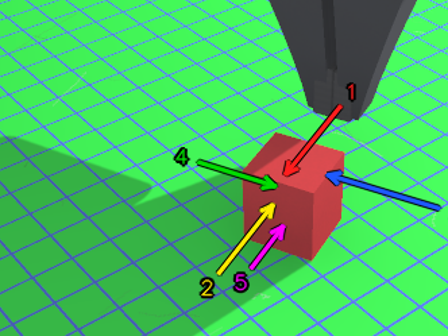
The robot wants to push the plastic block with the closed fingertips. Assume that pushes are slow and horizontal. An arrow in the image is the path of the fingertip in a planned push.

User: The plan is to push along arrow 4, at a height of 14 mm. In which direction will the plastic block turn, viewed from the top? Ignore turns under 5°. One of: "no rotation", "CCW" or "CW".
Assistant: no rotation
